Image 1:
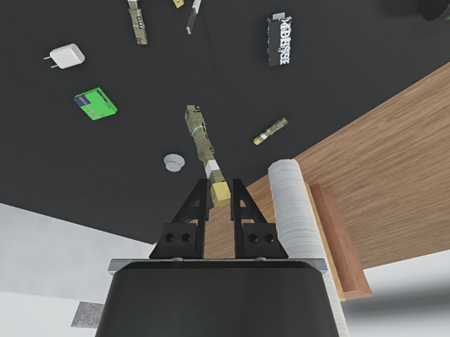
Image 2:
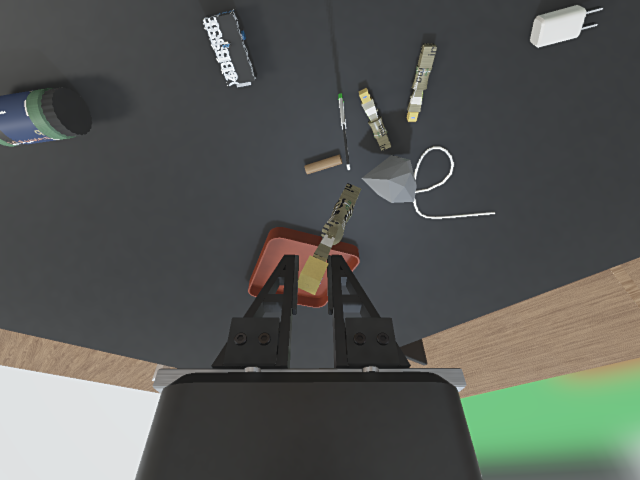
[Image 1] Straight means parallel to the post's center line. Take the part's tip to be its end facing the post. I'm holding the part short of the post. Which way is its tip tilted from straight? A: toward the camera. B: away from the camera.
A
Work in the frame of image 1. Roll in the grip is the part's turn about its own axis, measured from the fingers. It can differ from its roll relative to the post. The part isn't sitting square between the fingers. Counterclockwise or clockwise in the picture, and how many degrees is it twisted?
Clockwise, 14.7°
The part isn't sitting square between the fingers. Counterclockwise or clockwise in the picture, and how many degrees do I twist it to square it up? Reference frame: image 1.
Counterclockwise, 14.7°
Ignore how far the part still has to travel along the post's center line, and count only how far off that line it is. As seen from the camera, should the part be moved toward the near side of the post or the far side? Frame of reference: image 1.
near
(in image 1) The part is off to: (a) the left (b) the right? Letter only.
b
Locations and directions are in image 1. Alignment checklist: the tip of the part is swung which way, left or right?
left
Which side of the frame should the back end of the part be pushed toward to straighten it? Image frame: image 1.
Left
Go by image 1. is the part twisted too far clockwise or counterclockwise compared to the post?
clockwise
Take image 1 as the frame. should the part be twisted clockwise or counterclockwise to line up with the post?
counterclockwise
